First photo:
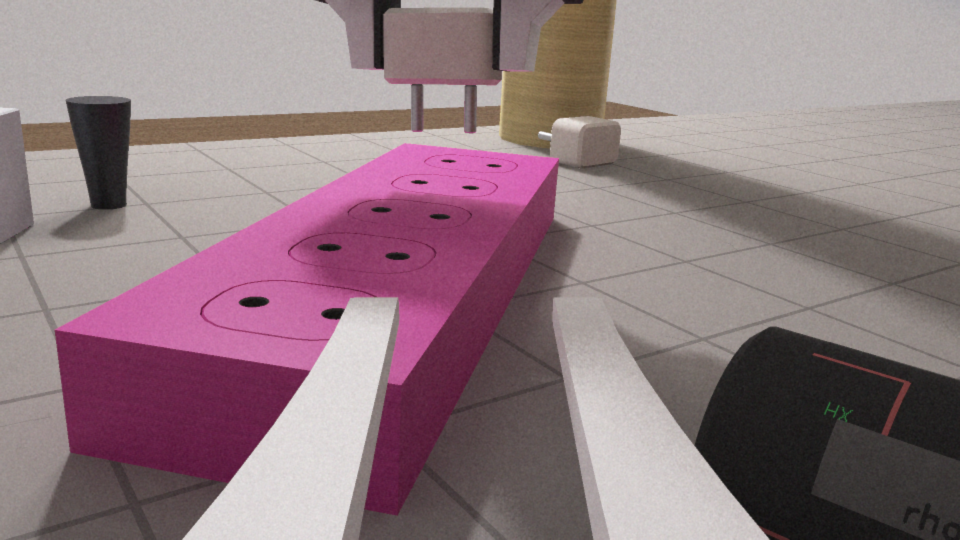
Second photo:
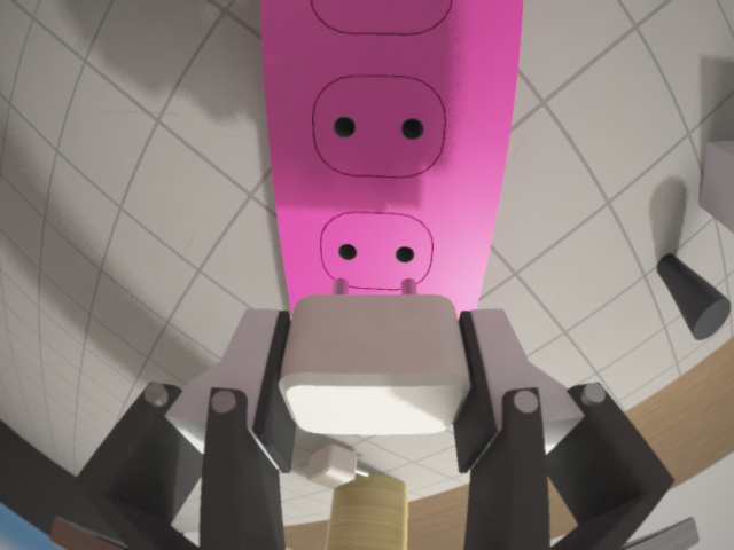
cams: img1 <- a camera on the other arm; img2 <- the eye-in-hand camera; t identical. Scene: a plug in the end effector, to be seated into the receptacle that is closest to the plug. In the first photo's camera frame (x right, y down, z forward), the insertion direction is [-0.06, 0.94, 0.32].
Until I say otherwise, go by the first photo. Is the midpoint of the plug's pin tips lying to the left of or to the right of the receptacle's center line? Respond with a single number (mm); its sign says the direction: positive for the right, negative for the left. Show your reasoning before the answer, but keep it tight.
Leading end at (443, 132), receptacle at (444, 184)
Gap along the axis ≈ 19.2 mm
Pushed straight in, it lands at (441, 185)
Its miss has a component of 3.6 px to the left
Scale that way ≈ 2.8 px/mm
Offset = 3.6 / 2.8 = 1.3 mm
Answer: -1.3

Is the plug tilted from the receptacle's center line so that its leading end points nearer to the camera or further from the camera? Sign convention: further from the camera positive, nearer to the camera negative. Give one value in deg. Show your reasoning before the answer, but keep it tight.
If it were straight, the plug would be seen about 80° from end-on
It's seen about 87° from end-on
Its back end leans 87 - 80 = 7° further from the camera, so its leading end points nearer to the camera
Answer: -7

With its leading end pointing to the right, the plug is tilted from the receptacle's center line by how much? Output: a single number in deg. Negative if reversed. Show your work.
Leading end at (443, 132)
30 mm back along its center line: (444, 43)
If it were straight, that would be at (447, 43)
The difference has a component of 3.4 px to the left
At about 2.96 px/mm, that's 3.4 / 2.96 = 1.1 mm
Its back end leans asin(1.1 / 30) = 2° that way, so its leading end points to the right
Answer: +2

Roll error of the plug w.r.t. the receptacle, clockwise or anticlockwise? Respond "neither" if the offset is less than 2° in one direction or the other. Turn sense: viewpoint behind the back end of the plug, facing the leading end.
neither

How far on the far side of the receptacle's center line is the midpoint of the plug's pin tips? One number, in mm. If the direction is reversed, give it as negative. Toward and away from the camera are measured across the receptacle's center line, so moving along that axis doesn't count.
-1.9
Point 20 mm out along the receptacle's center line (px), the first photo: (447, 129)
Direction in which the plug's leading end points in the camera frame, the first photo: [-0.01, 0.98, 0.22]
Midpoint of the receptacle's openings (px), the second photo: (376, 253)
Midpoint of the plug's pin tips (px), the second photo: (374, 282)
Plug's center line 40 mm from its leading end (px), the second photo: (374, 411)
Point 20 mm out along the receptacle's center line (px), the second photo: (371, 290)
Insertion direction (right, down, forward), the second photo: [0.07, -0.58, 0.81]
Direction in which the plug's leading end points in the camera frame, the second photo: [0.00, -0.66, 0.75]
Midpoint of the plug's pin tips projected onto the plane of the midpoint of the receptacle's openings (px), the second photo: (378, 247)
